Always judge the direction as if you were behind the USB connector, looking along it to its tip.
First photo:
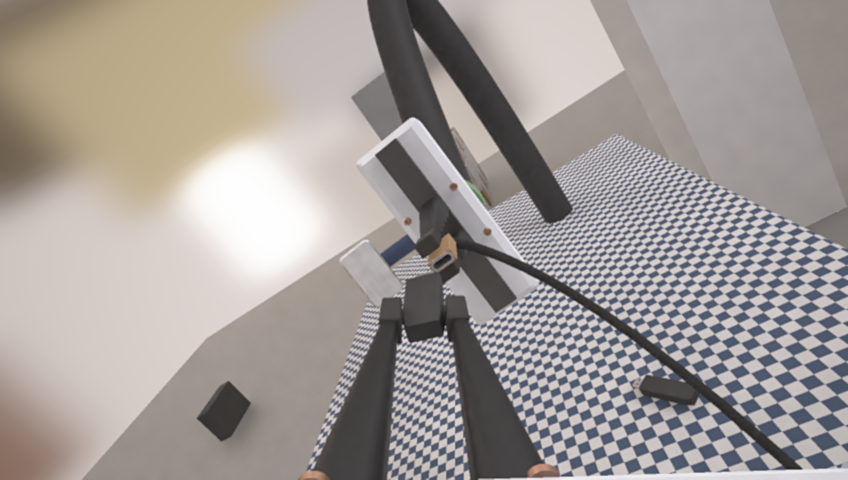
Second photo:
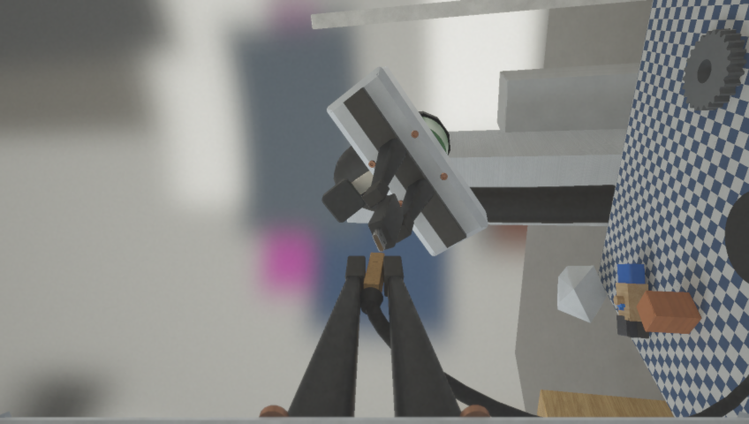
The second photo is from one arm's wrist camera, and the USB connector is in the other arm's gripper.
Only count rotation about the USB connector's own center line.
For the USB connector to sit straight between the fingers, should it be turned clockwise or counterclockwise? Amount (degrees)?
Clockwise, 13°
